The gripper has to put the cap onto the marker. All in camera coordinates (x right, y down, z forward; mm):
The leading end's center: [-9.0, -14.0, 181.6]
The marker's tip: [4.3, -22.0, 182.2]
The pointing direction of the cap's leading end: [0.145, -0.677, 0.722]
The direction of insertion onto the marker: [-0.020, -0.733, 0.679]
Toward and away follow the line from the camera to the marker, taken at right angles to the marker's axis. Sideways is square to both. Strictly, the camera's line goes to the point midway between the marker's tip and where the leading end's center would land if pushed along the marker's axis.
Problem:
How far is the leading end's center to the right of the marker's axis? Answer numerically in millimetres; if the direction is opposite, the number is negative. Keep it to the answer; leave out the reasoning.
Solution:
-13
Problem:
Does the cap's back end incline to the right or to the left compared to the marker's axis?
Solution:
Left
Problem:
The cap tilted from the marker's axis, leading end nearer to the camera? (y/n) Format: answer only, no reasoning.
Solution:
No
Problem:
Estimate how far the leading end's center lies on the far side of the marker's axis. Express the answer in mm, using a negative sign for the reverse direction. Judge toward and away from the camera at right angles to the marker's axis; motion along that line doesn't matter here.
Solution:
5
